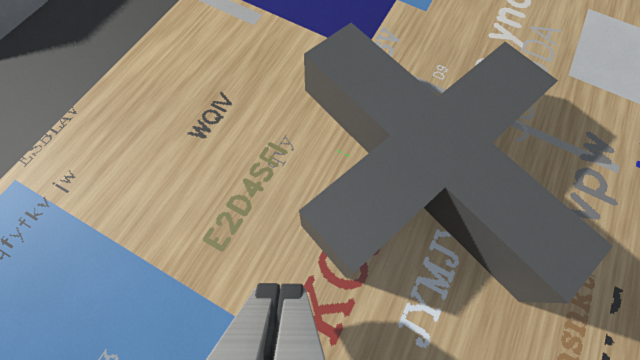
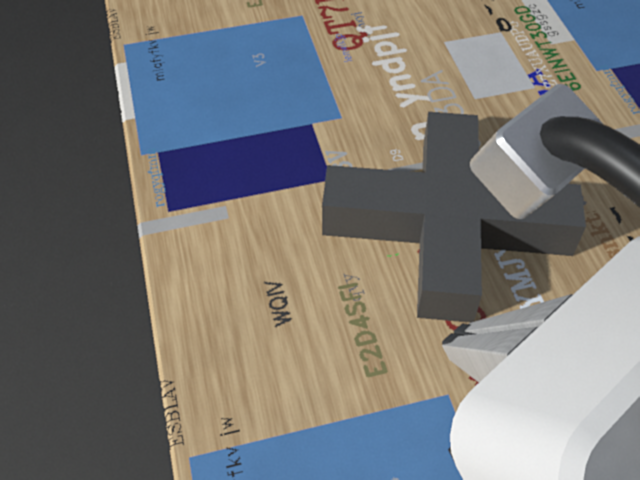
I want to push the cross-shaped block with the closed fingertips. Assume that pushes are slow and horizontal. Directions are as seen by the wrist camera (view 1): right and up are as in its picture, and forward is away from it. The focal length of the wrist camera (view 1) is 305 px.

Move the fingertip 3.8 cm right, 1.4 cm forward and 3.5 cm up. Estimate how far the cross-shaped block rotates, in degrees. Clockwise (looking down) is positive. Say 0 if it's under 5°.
0
